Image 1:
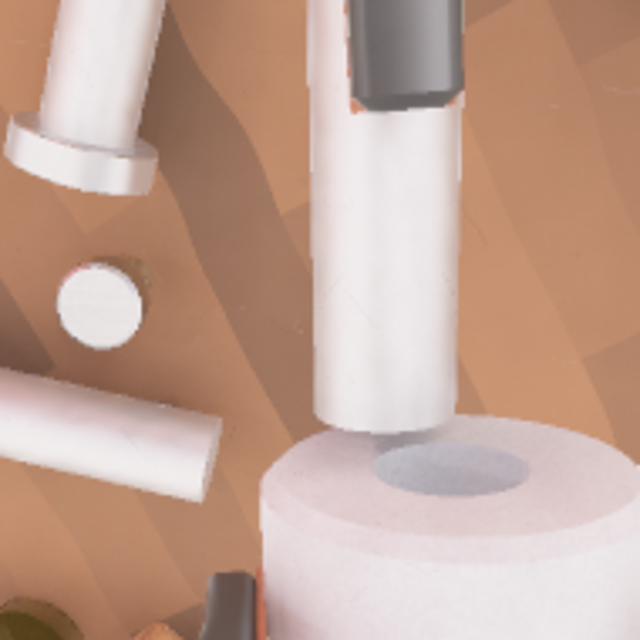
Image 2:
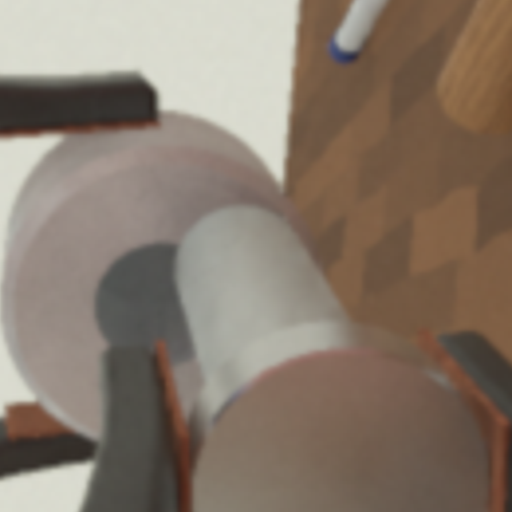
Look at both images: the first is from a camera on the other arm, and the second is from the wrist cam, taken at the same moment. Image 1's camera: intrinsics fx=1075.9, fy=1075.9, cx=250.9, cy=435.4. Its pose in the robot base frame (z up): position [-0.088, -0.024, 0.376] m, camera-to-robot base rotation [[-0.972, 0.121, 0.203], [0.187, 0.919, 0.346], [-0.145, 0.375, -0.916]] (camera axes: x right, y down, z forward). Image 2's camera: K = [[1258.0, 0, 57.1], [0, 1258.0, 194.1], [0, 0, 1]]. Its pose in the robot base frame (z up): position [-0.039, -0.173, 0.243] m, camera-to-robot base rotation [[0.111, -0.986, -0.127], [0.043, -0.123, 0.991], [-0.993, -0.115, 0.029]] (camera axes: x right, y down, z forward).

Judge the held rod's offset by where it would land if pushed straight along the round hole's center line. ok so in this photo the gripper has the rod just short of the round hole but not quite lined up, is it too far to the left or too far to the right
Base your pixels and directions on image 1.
too far to the left
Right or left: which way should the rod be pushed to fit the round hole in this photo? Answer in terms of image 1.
It should be pushed to the right.
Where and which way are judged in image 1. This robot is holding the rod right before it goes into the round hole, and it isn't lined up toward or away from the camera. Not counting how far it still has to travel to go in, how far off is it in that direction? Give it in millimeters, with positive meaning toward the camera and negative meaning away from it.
-12 mm
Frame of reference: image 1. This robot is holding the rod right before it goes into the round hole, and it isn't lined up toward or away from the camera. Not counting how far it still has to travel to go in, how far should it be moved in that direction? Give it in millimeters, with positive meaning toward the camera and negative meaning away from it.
+12 mm
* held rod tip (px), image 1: [384, 410]
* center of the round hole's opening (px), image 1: [450, 468]
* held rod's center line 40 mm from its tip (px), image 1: [385, 145]
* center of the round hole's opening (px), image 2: [160, 305]
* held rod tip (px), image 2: [239, 268]
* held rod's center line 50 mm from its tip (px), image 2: [297, 395]
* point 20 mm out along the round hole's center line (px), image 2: [171, 351]
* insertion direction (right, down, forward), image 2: [-0.01, -0.27, 0.96]
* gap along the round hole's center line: 5 mm
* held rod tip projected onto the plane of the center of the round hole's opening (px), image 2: [235, 258]
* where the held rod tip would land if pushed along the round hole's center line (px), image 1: [384, 441]
